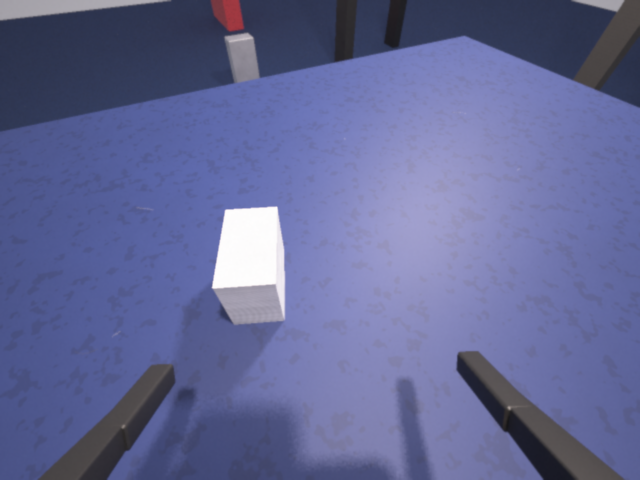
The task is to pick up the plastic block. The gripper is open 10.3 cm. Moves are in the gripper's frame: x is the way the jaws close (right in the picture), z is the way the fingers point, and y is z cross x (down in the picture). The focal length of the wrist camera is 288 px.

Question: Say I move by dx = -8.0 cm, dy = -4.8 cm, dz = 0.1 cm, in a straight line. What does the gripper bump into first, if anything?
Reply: Nothing

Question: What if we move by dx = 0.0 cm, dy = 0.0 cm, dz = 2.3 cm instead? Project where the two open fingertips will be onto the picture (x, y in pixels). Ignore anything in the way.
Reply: (199, 339) and (430, 330)

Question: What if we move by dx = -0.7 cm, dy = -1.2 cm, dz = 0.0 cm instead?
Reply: (151, 344) and (439, 332)
